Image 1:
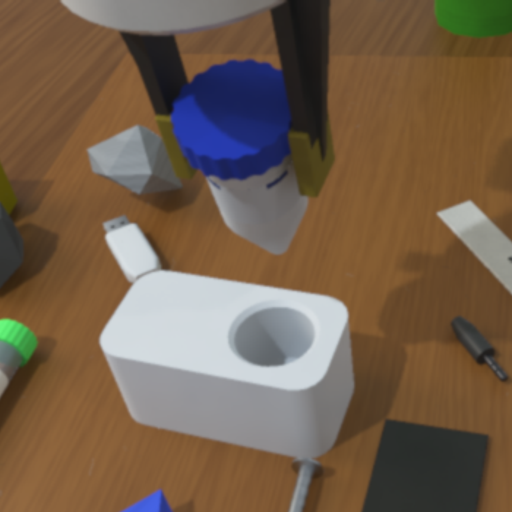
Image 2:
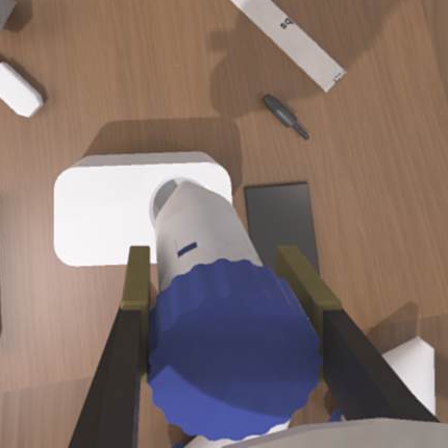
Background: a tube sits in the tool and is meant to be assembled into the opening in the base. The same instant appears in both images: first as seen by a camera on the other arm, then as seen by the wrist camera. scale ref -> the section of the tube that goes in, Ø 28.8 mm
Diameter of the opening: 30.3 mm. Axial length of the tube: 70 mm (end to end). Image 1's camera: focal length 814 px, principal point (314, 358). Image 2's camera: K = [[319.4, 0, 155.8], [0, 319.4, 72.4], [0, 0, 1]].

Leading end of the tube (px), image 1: (278, 245)
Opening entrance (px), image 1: (273, 332)
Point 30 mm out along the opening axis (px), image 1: (262, 271)
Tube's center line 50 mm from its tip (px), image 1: (249, 154)
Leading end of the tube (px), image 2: (186, 188)
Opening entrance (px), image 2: (183, 209)
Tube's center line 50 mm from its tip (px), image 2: (213, 287)
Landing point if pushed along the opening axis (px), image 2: (180, 175)
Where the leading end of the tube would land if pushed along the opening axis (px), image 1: (287, 300)

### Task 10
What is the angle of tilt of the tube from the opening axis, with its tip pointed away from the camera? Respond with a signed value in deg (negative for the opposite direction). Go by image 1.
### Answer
16

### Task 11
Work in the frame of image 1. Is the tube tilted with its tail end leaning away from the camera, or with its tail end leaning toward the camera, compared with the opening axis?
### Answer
Toward

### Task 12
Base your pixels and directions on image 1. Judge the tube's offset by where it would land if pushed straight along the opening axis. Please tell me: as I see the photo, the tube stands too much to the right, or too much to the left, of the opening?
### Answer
Too much to the right

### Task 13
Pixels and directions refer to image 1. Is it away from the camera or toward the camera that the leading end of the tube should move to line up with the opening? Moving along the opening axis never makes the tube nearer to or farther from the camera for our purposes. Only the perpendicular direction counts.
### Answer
Toward

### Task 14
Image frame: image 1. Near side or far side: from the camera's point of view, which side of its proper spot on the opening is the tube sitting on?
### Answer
Far side

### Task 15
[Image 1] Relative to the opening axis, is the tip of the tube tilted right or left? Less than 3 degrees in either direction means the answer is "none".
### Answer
Right

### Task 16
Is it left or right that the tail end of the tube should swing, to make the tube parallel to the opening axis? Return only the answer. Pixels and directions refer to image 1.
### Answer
Right

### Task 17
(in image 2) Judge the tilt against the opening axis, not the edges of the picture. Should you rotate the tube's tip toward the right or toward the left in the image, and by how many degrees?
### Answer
Toward the right, 3°

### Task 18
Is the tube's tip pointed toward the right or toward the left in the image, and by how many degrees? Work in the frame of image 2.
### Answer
Toward the left, 3°
